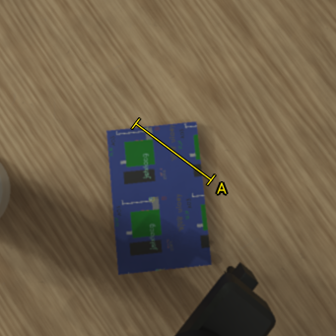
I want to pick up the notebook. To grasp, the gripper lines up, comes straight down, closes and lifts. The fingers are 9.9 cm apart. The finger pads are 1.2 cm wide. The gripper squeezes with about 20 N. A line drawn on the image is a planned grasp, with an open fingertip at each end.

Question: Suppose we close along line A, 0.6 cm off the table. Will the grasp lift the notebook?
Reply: No.
